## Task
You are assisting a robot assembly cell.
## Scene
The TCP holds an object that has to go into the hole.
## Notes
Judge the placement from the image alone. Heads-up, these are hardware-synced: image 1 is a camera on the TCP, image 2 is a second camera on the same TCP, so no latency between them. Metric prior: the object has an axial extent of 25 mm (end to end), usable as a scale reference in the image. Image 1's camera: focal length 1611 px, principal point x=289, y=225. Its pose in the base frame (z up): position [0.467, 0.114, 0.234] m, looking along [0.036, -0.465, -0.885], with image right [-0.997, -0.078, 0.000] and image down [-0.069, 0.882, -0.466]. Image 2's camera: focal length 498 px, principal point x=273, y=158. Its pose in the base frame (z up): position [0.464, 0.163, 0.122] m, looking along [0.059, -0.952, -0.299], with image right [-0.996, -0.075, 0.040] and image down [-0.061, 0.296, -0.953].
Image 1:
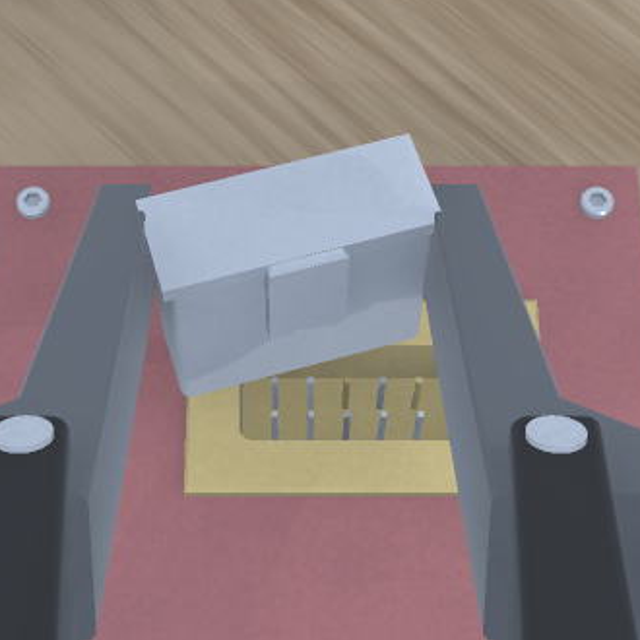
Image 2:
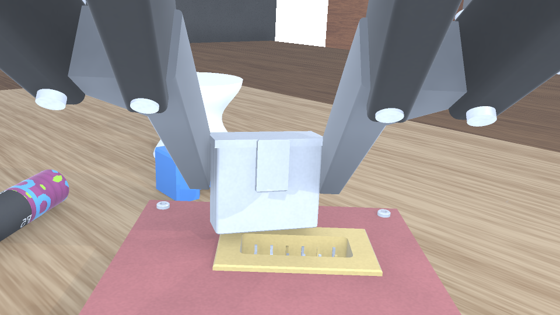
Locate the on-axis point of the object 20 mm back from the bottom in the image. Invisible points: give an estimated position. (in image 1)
x=289, y=235
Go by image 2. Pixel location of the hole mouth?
x=295, y=245
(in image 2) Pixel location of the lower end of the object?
x=263, y=224
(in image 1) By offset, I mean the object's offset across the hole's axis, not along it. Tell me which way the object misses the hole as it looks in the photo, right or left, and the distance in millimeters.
Left, 9 millimeters
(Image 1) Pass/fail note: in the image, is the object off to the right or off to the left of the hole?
Off to the left
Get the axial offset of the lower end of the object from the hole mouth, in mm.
2 mm
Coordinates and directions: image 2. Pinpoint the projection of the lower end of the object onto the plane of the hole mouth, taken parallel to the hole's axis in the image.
x=263, y=232
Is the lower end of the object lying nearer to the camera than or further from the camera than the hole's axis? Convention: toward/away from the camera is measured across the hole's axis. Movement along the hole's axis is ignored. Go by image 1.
further
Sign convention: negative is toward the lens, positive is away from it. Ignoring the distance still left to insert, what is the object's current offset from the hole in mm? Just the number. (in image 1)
6
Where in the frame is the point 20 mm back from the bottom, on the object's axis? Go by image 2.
x=266, y=153
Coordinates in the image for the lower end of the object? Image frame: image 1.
x=289, y=328
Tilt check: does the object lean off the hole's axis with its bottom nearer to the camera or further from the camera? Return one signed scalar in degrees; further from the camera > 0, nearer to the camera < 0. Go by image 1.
-5
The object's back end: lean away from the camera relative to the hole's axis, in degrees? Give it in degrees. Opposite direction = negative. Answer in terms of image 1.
+5
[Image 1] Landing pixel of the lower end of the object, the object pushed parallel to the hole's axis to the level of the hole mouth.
x=289, y=336
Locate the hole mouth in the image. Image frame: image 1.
x=365, y=391
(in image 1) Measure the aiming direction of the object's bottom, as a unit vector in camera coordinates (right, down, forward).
[0.00, 0.54, 0.84]
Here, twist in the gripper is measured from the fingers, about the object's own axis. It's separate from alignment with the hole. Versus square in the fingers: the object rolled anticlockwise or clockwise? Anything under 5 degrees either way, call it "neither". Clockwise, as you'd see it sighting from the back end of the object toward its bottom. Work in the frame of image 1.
anticlockwise
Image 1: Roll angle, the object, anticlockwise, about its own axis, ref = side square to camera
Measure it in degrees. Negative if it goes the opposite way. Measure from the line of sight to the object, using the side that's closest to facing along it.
+16
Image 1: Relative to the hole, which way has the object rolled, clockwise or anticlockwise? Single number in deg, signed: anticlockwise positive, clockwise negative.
+16
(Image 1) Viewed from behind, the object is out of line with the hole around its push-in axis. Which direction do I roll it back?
Clockwise
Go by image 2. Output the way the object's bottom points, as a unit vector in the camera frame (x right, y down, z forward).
[-0.04, 0.98, 0.22]
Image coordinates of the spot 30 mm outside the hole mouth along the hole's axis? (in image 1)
x=378, y=277
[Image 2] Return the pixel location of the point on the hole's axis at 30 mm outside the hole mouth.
x=302, y=135
